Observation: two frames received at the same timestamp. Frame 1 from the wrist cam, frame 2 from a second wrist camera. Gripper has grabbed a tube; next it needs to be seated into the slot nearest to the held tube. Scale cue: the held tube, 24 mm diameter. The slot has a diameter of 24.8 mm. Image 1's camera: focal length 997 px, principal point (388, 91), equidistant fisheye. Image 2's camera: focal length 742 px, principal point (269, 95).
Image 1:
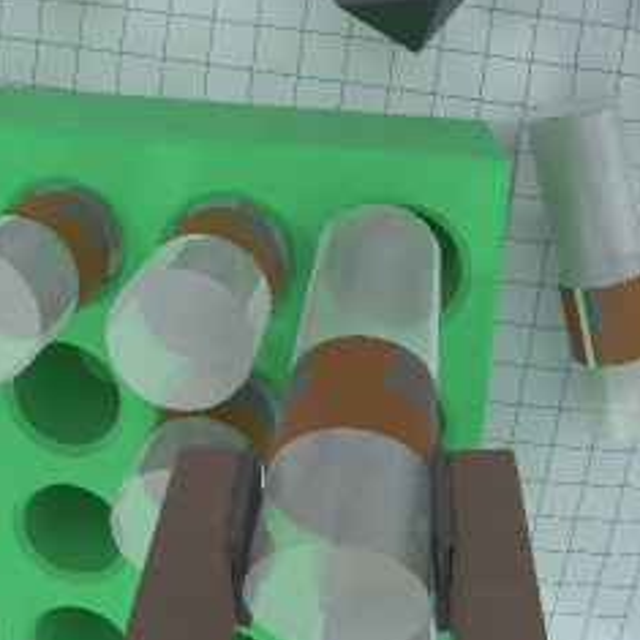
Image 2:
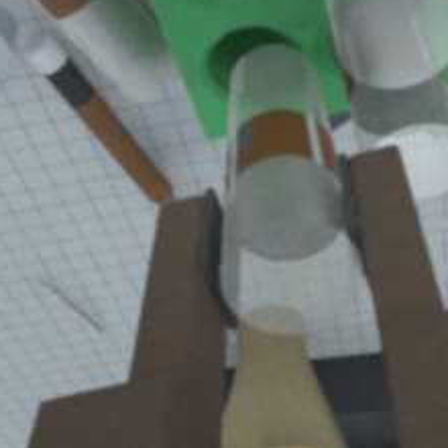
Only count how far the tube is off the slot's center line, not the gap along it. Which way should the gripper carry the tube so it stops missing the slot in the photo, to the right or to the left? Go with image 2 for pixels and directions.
It should carry it to the left.
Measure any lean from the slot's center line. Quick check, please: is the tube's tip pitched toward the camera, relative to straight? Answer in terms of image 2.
No
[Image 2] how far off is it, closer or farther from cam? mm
farther, 3.8 mm
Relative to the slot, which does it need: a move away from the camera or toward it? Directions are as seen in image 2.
toward
